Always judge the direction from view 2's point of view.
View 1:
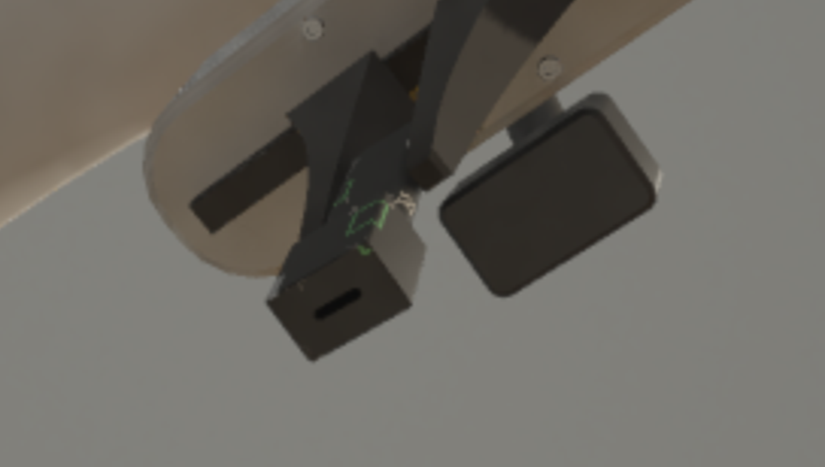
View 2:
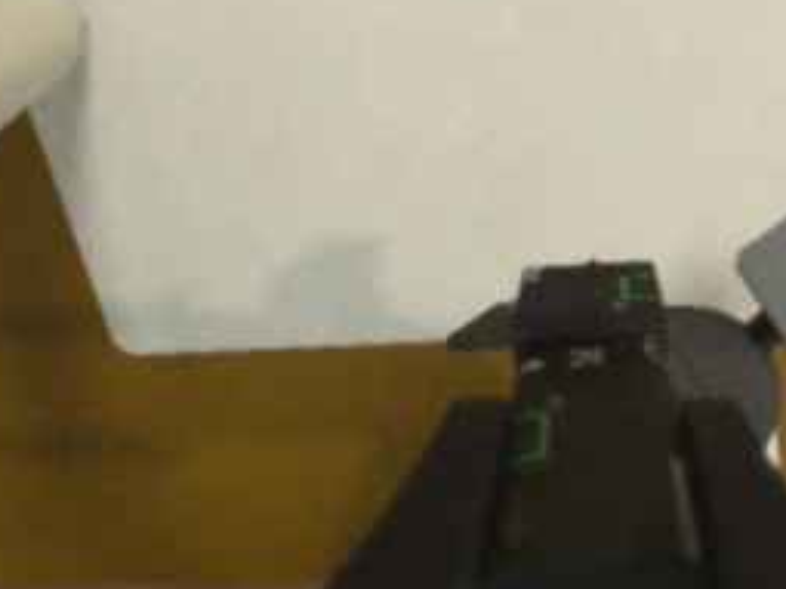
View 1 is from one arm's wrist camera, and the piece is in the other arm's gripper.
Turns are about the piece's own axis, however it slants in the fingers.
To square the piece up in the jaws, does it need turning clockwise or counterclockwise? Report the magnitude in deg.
3.1° clockwise
